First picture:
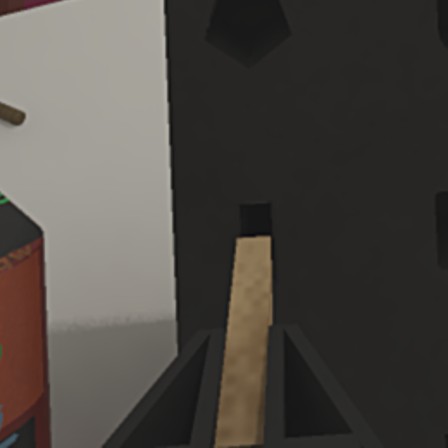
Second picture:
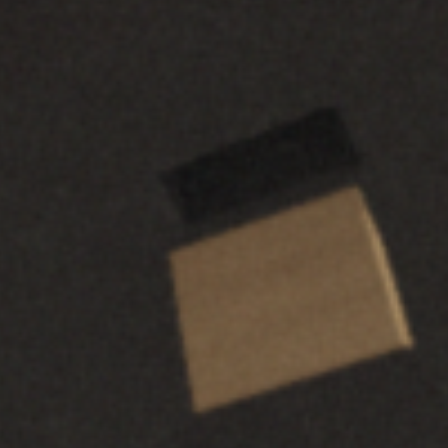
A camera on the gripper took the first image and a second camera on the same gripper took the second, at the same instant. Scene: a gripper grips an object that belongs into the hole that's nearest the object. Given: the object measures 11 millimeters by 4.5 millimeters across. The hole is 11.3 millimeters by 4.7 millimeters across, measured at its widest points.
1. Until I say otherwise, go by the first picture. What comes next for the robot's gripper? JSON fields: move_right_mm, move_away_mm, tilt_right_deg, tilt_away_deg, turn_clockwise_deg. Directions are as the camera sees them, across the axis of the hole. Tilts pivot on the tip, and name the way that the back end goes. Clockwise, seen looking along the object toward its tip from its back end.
{"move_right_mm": 0.0, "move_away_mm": -0.1, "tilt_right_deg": 0, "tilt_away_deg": 1, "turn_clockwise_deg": -1}
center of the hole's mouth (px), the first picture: [256, 244]
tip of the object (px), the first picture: [254, 278]
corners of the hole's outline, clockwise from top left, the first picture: [239, 207], [271, 205], [274, 281], [242, 284]
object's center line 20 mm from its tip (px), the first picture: [247, 413]
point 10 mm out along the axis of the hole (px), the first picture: [253, 294]
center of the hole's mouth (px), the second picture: [259, 173]
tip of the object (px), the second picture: [274, 248]
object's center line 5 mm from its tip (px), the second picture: [288, 305]
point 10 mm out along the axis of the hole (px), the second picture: [283, 281]
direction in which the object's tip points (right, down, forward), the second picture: [0.01, -0.60, 0.80]
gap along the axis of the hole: 0.70 cm
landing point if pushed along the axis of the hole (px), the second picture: [258, 174]
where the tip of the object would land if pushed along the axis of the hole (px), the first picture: [256, 245]
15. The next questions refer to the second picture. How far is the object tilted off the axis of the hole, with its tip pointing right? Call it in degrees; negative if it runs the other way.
-1
